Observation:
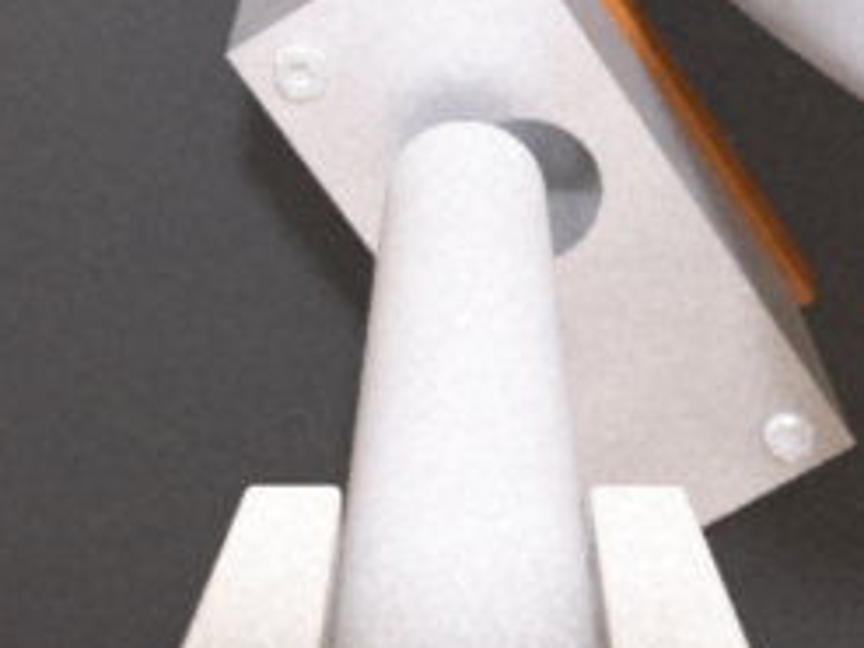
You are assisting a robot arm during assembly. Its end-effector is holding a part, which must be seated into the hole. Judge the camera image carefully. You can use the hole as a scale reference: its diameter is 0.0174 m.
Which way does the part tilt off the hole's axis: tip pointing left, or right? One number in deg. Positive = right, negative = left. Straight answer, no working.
1
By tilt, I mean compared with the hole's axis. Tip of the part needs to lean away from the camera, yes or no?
No
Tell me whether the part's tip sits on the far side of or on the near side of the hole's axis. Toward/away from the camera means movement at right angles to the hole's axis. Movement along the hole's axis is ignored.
Near side
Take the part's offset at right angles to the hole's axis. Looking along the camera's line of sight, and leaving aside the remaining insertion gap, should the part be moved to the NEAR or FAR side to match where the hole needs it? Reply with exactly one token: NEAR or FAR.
FAR
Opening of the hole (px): (521, 193)
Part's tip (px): (465, 198)
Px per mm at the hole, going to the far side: 8.5
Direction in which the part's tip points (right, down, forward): [0.00, -0.23, 0.97]
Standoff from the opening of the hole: 7 mm
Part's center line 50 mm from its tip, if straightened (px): (485, 514)
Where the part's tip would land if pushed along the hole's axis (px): (463, 167)
